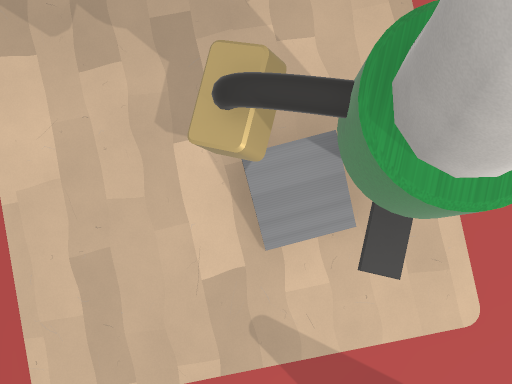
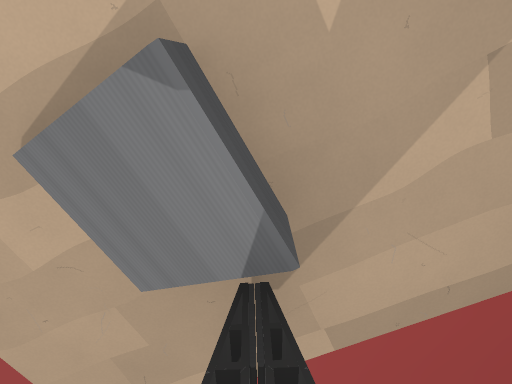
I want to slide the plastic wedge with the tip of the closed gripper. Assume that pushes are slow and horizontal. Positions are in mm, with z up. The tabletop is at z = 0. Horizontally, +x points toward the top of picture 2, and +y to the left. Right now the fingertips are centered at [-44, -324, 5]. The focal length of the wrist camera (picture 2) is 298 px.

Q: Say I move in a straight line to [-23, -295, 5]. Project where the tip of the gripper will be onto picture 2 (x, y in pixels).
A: [157, 249]

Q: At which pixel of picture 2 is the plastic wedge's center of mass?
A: [175, 186]

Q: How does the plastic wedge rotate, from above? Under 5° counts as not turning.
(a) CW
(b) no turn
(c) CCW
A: a
